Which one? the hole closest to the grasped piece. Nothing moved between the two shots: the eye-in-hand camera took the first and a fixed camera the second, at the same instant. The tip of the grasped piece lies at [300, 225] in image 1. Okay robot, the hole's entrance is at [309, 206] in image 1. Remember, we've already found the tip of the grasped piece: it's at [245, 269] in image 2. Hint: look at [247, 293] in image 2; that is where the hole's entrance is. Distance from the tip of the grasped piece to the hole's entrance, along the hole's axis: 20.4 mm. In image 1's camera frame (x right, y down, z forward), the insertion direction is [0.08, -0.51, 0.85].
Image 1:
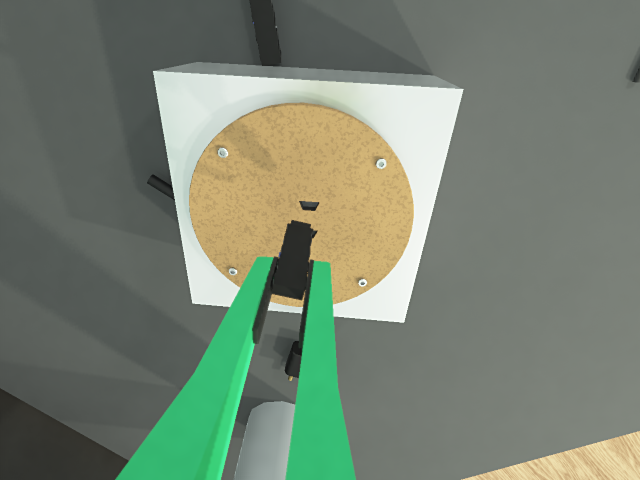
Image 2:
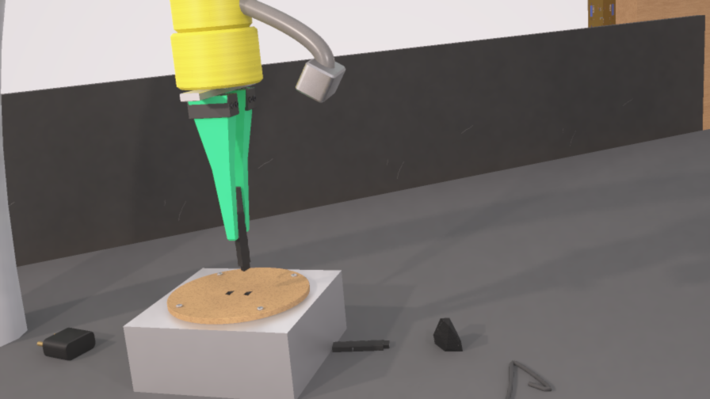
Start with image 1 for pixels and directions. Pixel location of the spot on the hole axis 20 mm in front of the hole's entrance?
[305, 223]
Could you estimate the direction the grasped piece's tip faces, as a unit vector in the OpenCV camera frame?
[0.07, -0.52, 0.85]
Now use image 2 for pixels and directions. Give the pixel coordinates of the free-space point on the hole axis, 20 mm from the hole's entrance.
[245, 271]
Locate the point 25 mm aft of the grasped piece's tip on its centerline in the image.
[241, 241]
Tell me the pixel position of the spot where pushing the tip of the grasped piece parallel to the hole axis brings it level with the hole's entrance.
[247, 292]
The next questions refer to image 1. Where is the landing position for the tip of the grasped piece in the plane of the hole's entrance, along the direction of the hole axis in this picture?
[304, 207]
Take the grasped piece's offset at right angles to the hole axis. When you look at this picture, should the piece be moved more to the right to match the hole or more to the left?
right
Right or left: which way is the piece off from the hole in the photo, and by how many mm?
Left, 2 mm
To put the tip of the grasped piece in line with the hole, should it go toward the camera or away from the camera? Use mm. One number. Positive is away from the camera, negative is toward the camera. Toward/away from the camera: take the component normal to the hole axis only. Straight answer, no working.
-1
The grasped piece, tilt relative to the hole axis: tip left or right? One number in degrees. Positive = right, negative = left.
-1
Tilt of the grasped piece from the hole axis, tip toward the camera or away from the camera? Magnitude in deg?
0°
